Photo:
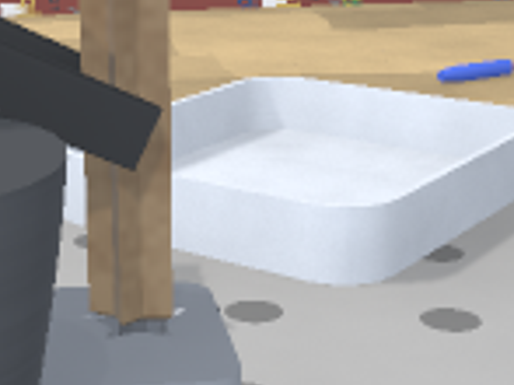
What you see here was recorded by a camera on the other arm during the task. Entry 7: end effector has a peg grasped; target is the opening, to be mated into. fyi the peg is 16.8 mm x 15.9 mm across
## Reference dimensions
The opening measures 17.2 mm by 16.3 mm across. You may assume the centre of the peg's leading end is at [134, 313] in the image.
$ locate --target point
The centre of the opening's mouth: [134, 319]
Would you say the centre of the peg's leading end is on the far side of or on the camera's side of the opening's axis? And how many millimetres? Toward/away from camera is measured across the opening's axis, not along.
0 mm

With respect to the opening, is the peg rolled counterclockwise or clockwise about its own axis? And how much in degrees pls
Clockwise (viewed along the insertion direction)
Counterclockwise, 14°

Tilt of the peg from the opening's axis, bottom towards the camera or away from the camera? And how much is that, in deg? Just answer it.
Towards, 3°
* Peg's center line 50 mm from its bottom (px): [129, 54]
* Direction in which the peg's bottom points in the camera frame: [0.02, 0.95, 0.32]
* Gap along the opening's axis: 1 mm
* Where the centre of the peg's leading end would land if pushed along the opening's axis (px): [134, 319]
